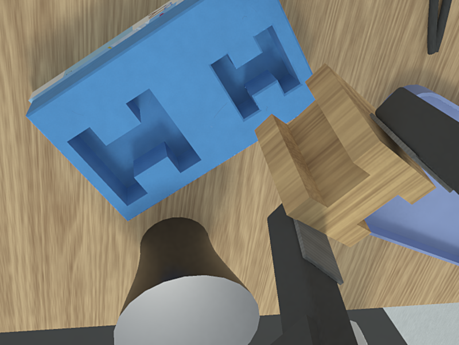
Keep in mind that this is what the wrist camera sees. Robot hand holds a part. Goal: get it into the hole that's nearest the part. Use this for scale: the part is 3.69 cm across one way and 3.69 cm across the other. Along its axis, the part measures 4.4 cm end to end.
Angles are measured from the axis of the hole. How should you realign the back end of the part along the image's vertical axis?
Tilt it up
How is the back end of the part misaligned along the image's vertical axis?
Tilted down
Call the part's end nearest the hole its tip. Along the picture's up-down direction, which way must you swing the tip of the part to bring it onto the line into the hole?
Downward
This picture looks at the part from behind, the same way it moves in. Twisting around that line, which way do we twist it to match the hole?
Clockwise.
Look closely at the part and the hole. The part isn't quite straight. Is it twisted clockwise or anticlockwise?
anticlockwise
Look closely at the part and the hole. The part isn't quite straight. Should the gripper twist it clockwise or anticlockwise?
clockwise
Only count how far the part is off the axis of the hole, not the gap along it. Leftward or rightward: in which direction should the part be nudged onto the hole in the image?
Leftward
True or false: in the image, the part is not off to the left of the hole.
True
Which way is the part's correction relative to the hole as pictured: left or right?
Left
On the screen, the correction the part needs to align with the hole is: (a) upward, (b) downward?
(b) downward
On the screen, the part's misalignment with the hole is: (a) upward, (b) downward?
(a) upward
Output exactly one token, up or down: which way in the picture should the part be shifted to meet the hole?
down
